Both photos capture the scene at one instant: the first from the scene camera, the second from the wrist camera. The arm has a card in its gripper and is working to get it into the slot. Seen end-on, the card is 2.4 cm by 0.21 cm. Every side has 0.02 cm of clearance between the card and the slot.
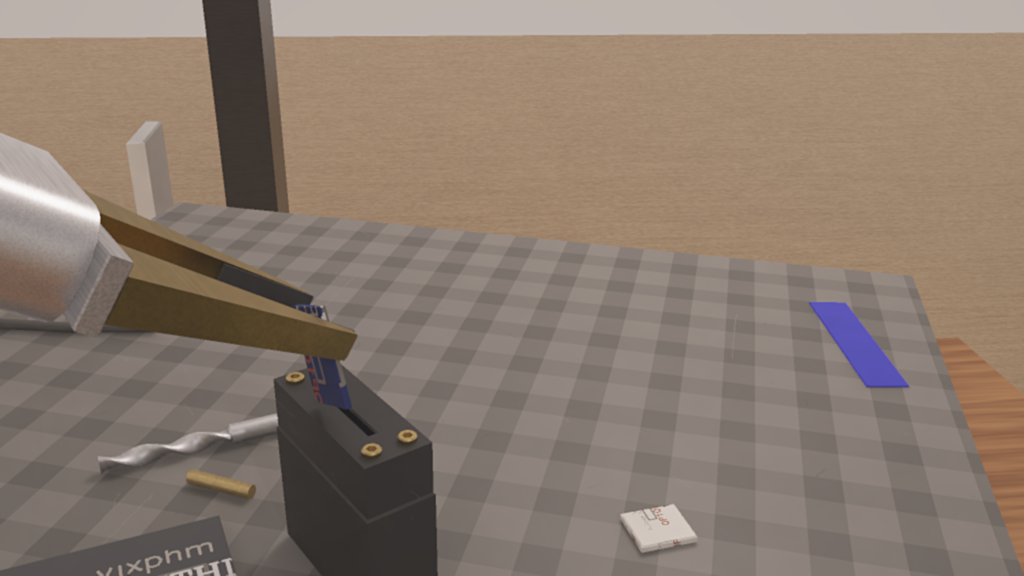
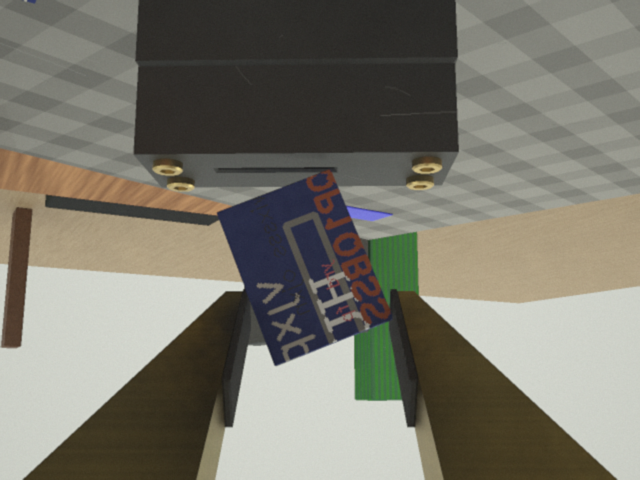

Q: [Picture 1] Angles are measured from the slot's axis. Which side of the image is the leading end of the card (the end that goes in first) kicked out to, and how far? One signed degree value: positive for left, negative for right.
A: -10°
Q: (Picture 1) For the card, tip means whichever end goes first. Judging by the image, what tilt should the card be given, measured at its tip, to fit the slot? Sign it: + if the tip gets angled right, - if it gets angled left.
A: -10°
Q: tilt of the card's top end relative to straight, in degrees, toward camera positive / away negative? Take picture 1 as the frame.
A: -19°
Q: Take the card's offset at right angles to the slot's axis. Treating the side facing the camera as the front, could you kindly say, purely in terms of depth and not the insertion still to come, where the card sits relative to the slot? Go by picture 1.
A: In front of it
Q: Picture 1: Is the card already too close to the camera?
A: Yes
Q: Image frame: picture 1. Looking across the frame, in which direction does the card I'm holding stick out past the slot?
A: To the left.
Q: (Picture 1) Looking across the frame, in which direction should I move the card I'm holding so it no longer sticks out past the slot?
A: To the right.
